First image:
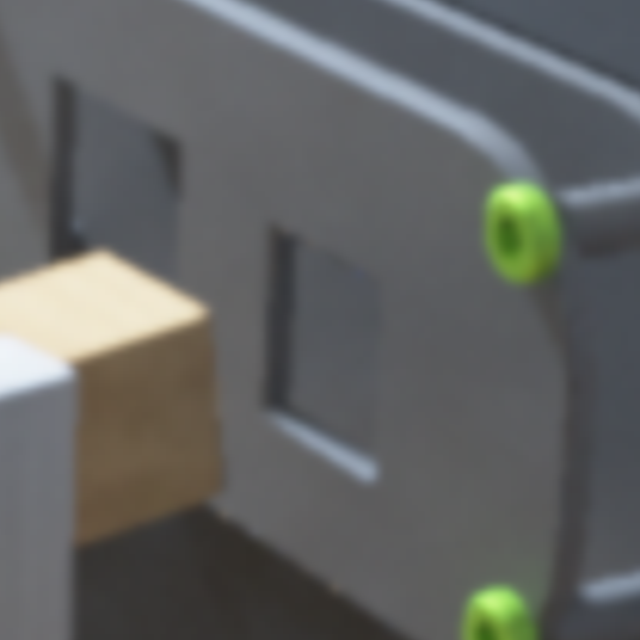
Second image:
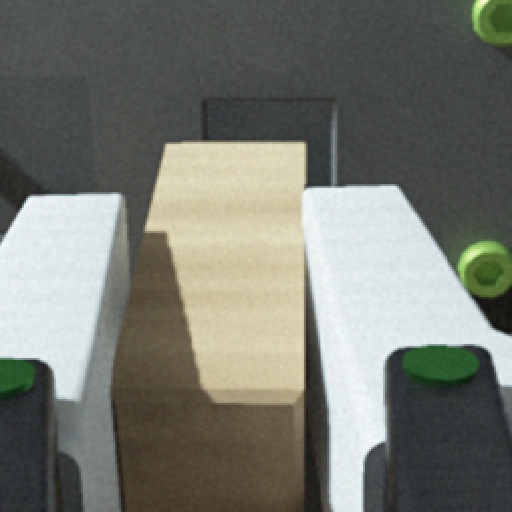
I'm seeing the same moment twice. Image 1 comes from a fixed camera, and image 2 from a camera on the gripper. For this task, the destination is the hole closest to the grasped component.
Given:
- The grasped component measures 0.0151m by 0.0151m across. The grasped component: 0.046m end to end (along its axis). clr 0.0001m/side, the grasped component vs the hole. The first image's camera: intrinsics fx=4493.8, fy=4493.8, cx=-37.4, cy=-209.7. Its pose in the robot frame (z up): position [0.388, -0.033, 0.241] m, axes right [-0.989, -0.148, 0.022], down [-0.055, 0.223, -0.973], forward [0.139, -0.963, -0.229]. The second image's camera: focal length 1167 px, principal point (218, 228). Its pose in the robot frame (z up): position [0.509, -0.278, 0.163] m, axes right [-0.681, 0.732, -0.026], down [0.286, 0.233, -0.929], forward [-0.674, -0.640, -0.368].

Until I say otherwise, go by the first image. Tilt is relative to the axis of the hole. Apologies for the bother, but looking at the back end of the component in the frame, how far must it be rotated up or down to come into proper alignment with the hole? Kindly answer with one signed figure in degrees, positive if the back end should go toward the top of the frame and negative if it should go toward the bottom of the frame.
+8°

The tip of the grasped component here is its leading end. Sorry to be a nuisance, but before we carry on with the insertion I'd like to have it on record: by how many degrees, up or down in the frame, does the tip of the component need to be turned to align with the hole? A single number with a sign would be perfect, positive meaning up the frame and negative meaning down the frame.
-8°
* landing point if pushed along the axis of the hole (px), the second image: (246, 167)
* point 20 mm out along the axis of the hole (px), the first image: (99, 388)
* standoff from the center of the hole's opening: 12.1 mm

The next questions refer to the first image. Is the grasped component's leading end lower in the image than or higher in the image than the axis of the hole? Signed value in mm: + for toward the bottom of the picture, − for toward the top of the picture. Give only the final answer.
-0.5

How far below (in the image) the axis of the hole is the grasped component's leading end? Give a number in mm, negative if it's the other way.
-0.5

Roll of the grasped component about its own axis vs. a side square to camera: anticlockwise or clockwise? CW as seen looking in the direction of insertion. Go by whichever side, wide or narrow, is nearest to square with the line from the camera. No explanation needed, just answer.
clockwise
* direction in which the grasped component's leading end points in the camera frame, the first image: [0.86, -0.22, 0.46]
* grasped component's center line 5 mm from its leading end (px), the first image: (115, 388)
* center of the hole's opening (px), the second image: (269, 161)
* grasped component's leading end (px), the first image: (170, 369)
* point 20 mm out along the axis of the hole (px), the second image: (256, 221)
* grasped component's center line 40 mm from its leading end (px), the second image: (212, 424)
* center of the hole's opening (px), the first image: (320, 350)
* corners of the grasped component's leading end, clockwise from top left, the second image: (174, 147), (297, 146), (297, 252), (180, 252)

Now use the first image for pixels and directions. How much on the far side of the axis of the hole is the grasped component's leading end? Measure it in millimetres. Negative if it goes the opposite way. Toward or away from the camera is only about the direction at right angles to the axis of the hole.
2.8
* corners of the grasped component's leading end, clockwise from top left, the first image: (116, 263), (211, 316), (225, 478), (130, 421)
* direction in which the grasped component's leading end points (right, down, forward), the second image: [0.07, -0.49, 0.87]
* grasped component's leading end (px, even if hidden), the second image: (237, 201)
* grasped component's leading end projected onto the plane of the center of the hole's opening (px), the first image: (301, 347)

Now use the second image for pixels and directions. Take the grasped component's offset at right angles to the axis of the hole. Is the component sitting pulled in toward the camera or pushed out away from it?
Pushed out away from the camera, 1.3 mm.
